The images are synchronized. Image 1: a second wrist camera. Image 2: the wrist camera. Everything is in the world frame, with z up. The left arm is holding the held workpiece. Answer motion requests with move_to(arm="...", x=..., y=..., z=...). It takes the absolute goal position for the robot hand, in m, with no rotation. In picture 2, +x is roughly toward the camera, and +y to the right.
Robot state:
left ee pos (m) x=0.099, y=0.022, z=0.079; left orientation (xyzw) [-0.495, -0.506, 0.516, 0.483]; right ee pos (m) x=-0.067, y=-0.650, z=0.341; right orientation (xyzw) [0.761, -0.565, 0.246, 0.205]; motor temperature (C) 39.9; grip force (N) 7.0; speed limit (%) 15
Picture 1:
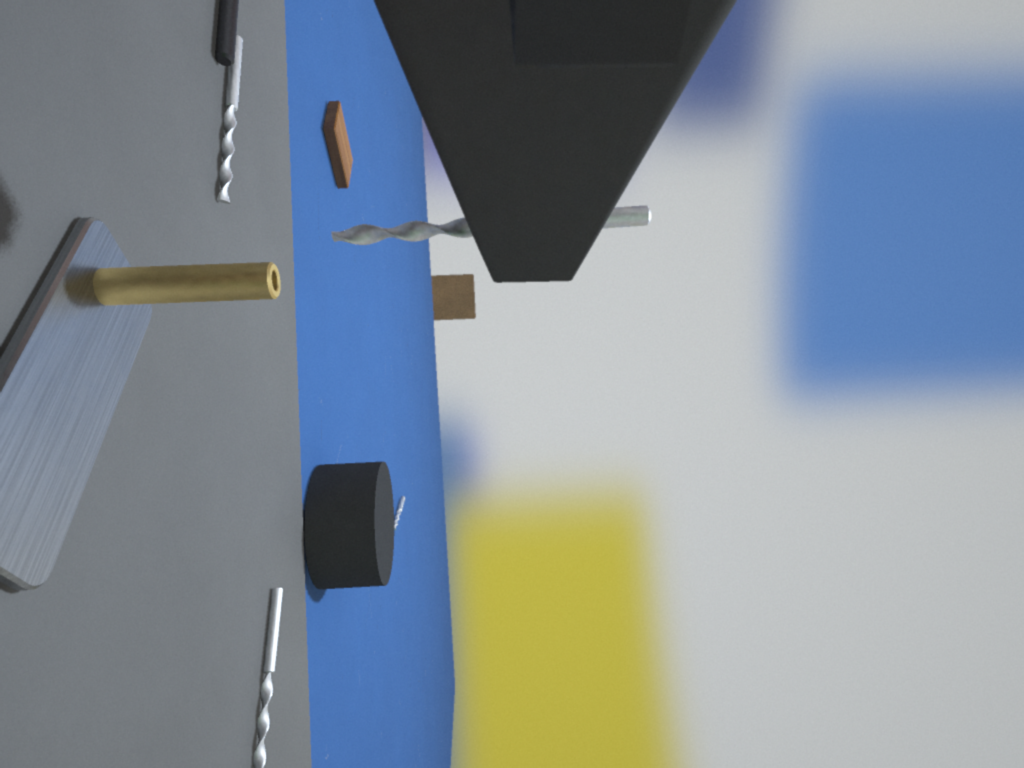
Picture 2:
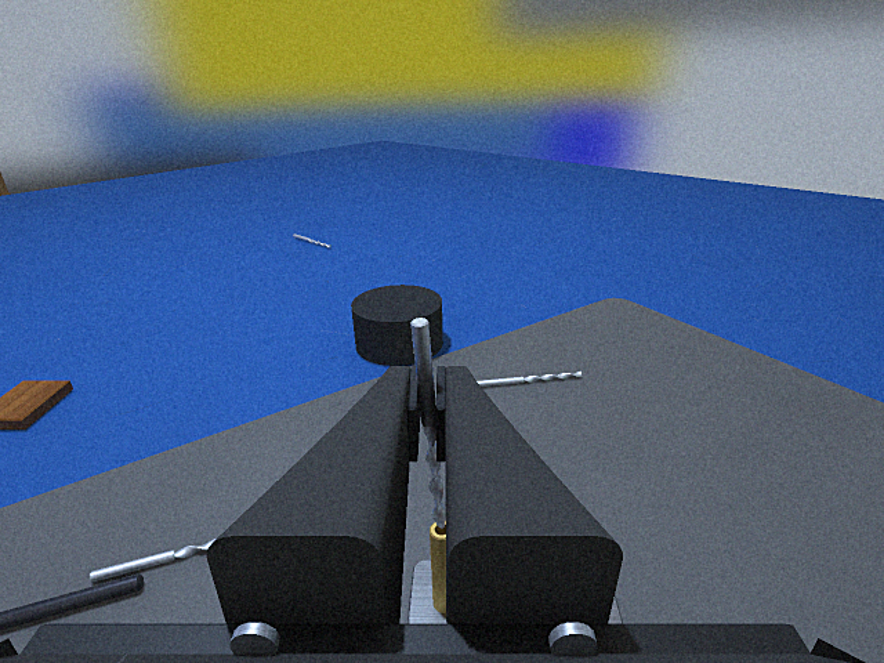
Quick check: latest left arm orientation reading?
[-0.495, -0.506, 0.516, 0.483]
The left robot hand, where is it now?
x=0.099, y=0.022, z=0.079
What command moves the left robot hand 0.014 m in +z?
move_to(arm="left", x=0.099, y=0.022, z=0.093)
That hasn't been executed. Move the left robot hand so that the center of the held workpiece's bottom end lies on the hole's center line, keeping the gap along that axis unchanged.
move_to(arm="left", x=0.089, y=0.022, z=0.079)
